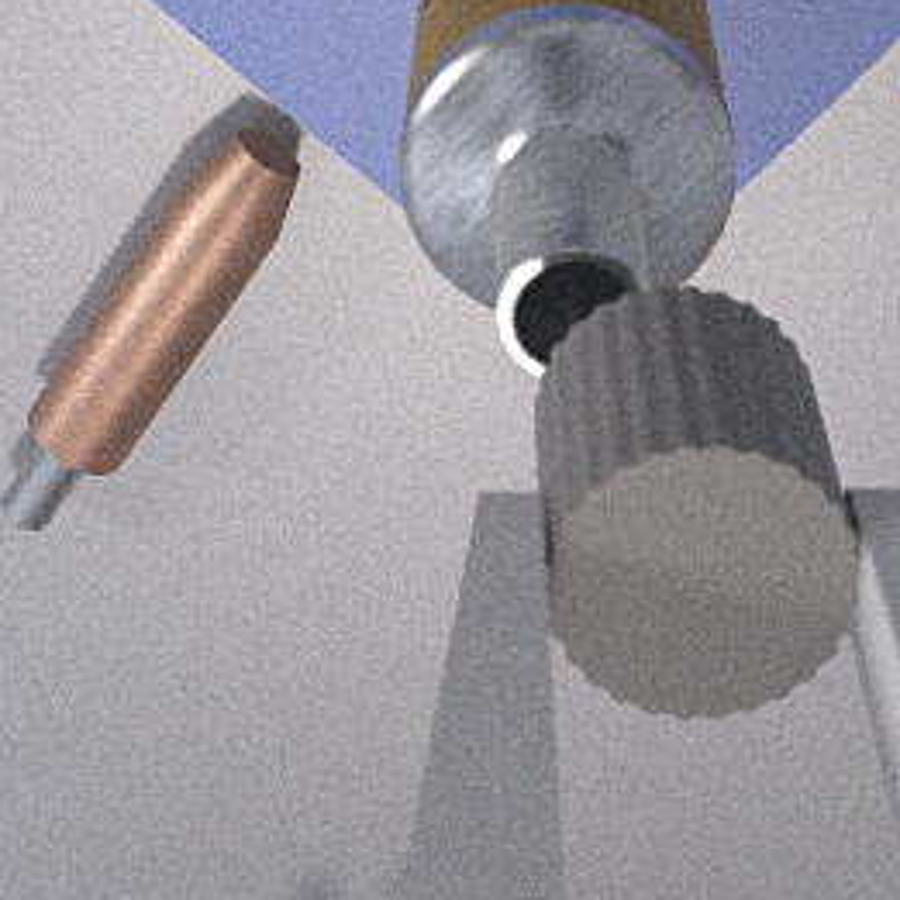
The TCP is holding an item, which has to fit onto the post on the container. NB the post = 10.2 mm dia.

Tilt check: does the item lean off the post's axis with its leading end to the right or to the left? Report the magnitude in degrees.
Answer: Left, 1°

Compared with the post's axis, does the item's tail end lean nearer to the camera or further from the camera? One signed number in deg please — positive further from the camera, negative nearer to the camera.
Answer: 0

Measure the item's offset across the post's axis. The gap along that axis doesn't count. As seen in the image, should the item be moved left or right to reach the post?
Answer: Left
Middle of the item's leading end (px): [674, 411]
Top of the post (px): [573, 318]
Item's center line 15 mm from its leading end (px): [696, 549]
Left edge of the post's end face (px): [496, 323]
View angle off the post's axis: 28°
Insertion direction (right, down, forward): [0.00, -0.35, 0.94]
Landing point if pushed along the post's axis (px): [663, 315]
